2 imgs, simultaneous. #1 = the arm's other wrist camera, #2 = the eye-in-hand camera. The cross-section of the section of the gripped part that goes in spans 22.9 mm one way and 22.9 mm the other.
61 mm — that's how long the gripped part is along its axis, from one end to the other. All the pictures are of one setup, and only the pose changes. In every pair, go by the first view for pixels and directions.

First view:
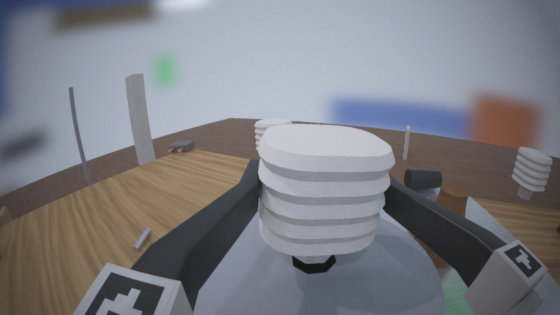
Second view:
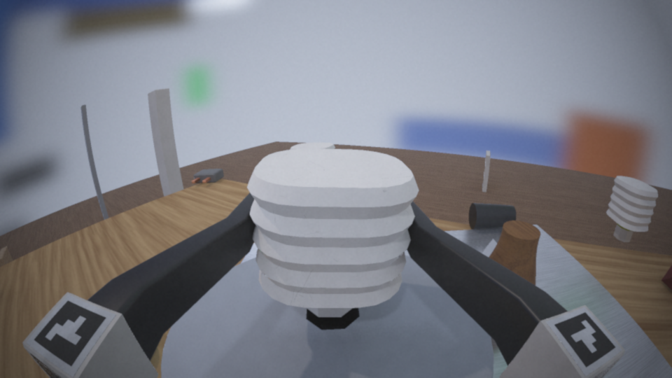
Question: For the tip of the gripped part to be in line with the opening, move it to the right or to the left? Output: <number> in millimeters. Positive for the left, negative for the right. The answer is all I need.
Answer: -1
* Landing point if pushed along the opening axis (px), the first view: [311, 256]

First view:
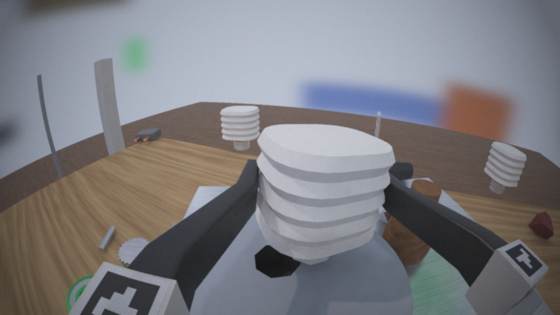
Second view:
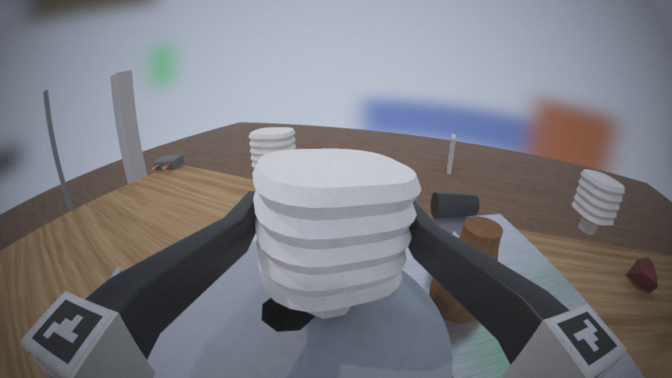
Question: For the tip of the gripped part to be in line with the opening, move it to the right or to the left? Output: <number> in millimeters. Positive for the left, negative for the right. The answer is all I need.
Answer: 16
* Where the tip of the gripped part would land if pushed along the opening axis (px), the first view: [308, 253]

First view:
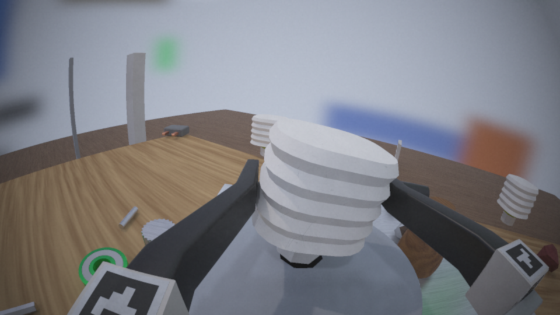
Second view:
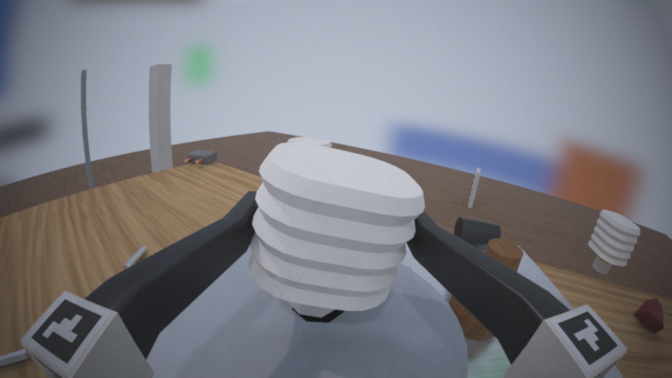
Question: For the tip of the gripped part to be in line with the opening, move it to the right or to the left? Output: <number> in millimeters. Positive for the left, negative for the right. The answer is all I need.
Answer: -2
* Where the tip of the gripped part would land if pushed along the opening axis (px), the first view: [295, 256]

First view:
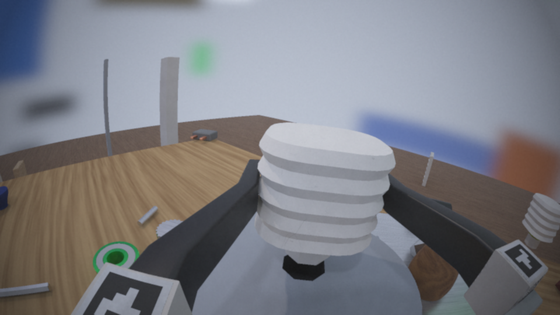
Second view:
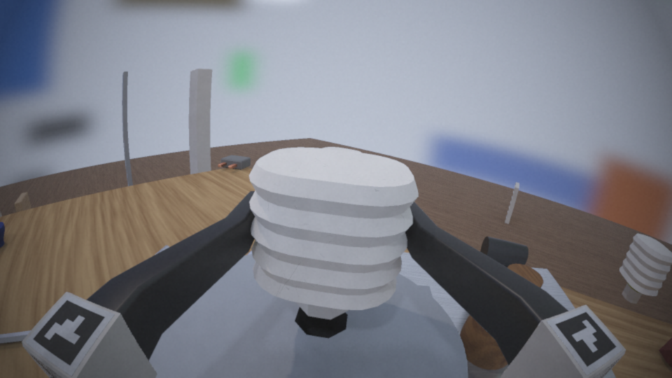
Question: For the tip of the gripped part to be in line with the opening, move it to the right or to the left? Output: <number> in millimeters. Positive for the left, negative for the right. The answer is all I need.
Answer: 0
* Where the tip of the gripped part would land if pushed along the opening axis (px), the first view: [303, 264]
